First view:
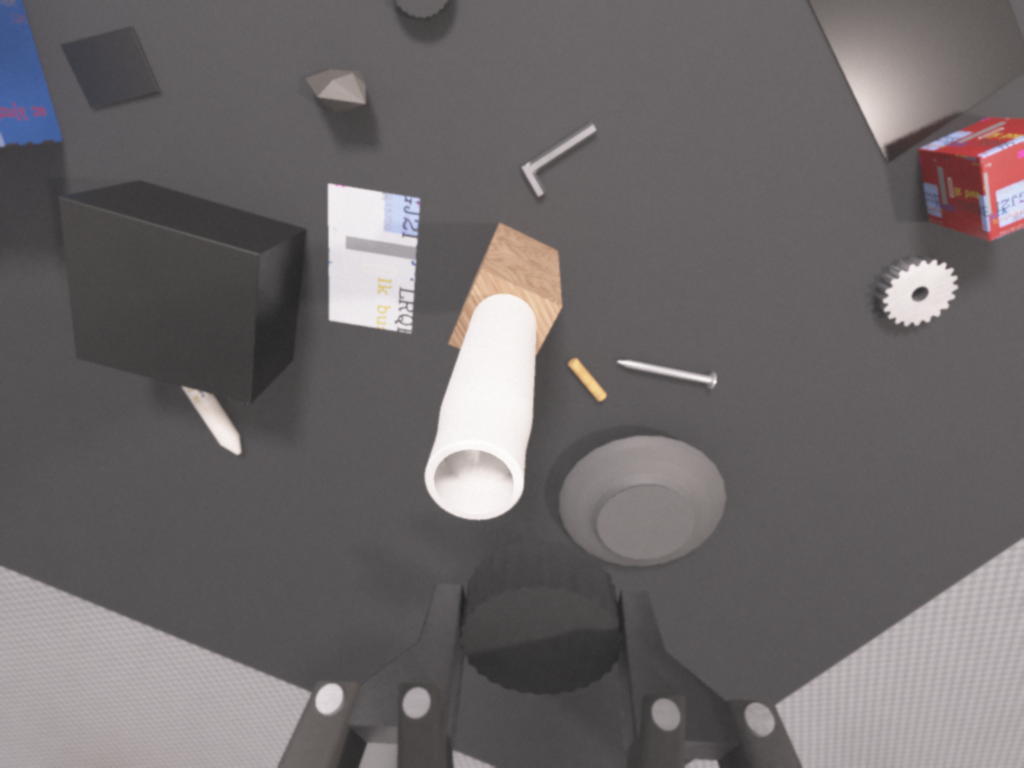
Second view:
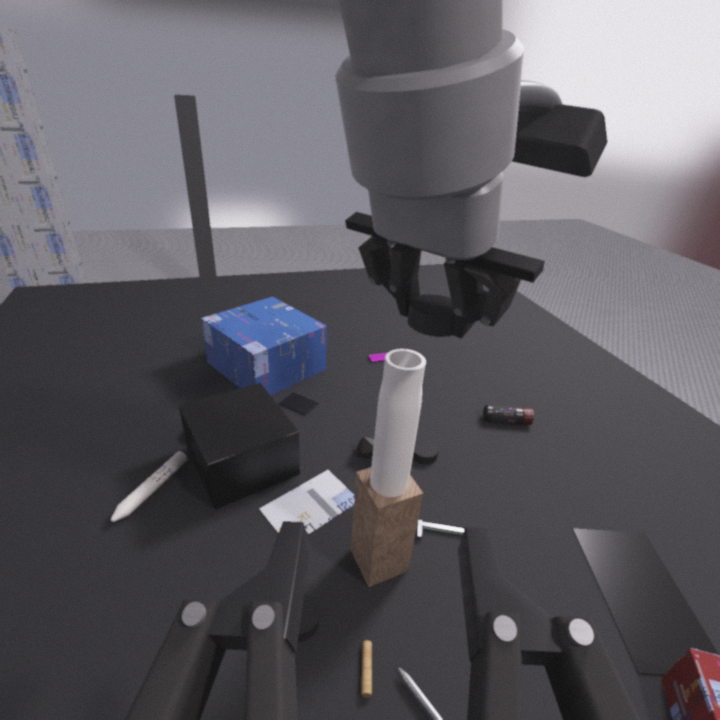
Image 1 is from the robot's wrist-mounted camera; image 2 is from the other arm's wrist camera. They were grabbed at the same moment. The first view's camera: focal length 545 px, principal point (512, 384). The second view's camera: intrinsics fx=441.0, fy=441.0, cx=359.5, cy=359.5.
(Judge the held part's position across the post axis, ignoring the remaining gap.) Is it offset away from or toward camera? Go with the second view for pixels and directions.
Toward

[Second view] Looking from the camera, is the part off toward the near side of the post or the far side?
Near side

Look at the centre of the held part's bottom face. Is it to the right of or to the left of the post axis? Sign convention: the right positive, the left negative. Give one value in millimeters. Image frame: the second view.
14.3

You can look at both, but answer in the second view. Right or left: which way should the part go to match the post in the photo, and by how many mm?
Left, 14.3 mm
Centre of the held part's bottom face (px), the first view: (540, 595)
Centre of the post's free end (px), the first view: (473, 482)
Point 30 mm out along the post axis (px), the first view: (457, 567)
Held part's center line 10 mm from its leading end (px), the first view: (540, 636)
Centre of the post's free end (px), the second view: (405, 359)
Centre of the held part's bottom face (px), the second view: (434, 323)
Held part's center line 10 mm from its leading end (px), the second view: (436, 308)
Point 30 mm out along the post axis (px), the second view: (410, 317)
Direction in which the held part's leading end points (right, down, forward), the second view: [-0.07, 0.85, 0.53]
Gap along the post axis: 33.7 mm
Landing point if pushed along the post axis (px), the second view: (426, 372)
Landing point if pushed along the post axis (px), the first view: (542, 494)
